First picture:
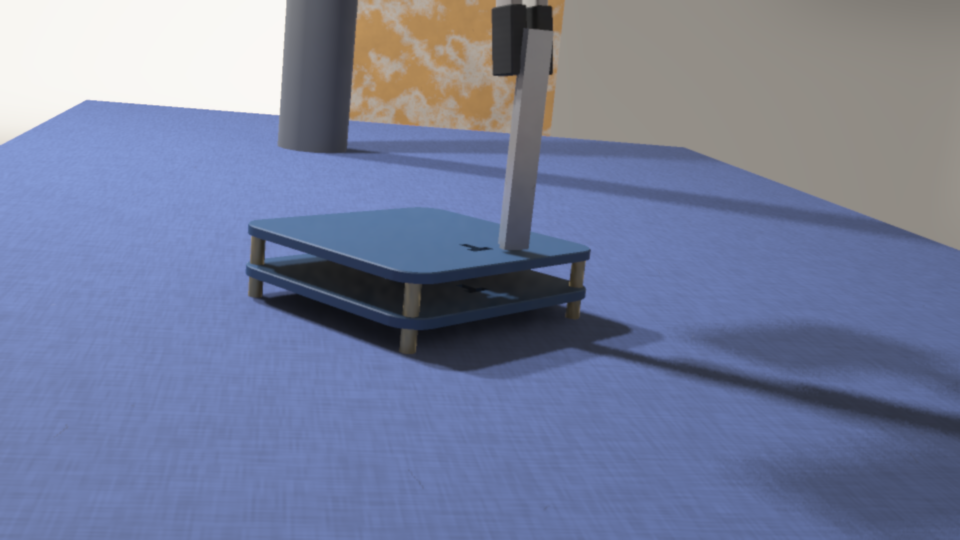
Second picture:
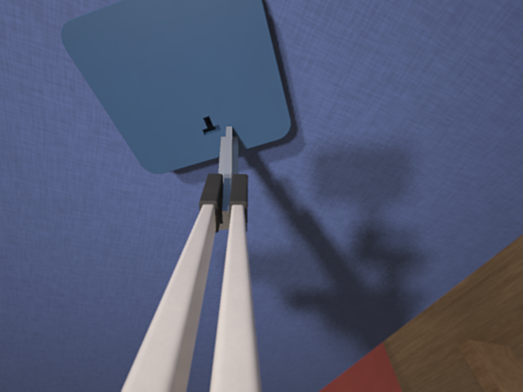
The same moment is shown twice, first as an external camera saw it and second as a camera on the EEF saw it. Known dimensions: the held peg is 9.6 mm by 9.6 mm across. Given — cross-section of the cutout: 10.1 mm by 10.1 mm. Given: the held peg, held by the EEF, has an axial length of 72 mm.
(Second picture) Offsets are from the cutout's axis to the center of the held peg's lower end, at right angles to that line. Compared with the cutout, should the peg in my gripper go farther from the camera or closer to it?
It should go closer to the camera.
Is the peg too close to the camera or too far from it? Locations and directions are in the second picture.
Too far
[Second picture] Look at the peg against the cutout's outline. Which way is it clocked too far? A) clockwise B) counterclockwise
A
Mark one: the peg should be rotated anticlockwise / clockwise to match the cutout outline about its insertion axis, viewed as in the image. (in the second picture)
anticlockwise
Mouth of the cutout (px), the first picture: (473, 247)
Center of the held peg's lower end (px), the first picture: (509, 246)
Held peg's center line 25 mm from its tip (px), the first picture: (517, 173)
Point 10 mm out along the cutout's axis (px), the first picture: (476, 218)
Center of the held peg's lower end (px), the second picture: (229, 134)
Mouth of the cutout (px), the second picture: (209, 125)
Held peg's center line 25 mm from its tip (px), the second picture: (228, 156)
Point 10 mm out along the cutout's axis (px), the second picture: (208, 133)
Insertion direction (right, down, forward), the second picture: [-0.07, -0.61, 0.79]
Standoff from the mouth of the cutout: 1.2 mm
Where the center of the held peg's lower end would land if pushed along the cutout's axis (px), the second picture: (229, 133)
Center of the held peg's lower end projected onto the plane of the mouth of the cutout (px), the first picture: (508, 249)
